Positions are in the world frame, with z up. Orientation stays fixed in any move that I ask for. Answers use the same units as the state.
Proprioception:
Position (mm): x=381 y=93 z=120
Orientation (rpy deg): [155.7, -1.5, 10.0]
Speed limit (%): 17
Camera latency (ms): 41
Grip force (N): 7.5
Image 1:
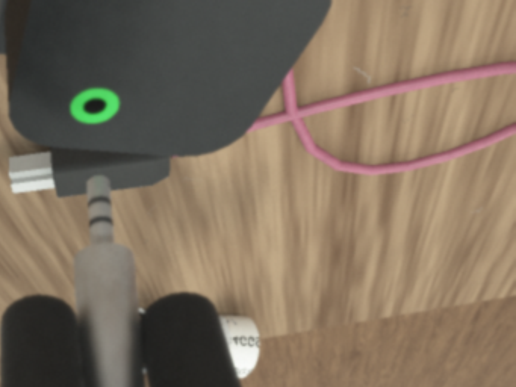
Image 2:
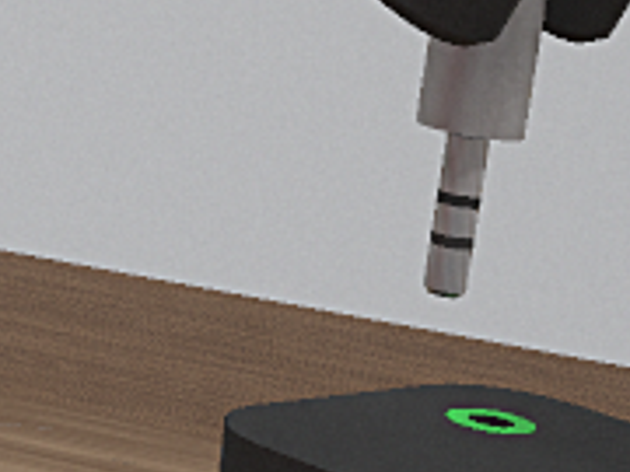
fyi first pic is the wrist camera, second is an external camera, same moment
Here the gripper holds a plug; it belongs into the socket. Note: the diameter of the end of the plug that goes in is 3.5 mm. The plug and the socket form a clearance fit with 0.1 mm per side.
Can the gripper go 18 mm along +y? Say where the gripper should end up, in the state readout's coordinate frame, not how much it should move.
x=381 y=111 z=120
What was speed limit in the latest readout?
17%
